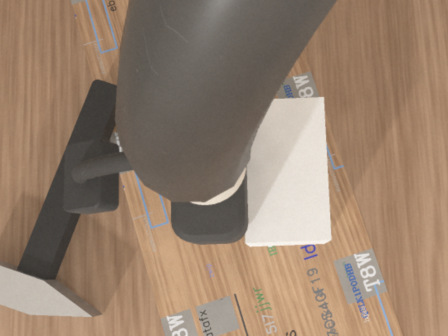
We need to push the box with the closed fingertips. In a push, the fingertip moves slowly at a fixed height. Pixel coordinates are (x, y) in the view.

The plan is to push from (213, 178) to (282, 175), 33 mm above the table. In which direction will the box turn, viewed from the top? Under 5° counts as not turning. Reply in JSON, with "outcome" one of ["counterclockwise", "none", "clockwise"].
{"outcome": "none"}
